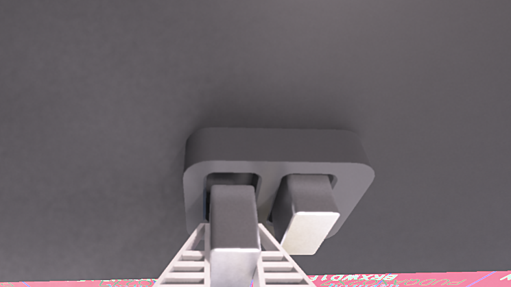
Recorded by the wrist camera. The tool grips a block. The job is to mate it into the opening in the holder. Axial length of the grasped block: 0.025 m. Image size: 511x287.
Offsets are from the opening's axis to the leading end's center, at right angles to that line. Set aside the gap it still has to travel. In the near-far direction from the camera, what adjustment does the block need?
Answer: Move it nearer the camera.

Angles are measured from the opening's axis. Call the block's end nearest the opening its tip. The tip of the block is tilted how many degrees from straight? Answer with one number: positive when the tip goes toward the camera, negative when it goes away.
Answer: -2°

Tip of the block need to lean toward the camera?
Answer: Yes
